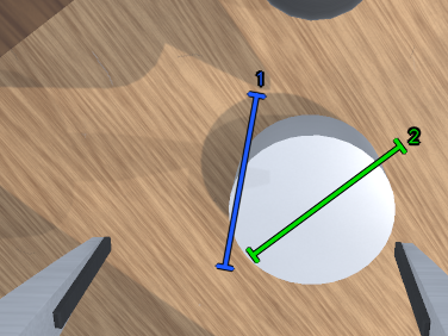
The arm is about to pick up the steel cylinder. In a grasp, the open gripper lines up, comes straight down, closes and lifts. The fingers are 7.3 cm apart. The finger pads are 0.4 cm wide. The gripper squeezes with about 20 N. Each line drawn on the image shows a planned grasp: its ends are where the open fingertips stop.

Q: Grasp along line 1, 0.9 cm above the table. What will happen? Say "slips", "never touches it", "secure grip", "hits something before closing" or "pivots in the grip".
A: slips
